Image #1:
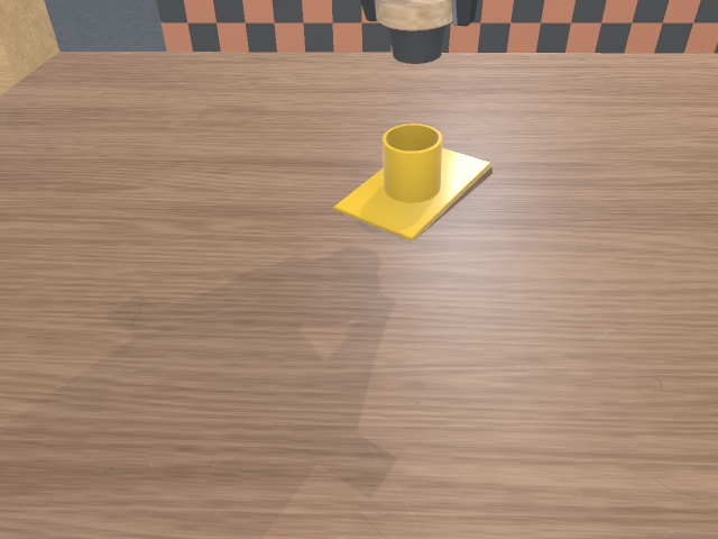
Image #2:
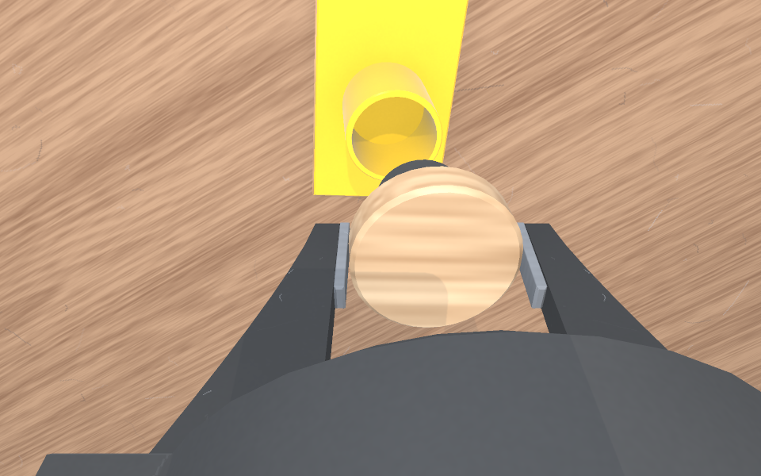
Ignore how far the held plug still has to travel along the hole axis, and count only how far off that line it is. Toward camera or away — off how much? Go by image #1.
0.9 mm away from the camera.
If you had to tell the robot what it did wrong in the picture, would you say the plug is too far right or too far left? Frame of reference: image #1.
I'd say it's too far right.
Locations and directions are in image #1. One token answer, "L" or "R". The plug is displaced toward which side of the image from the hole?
R
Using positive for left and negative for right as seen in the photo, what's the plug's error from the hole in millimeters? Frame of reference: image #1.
-2.1 mm
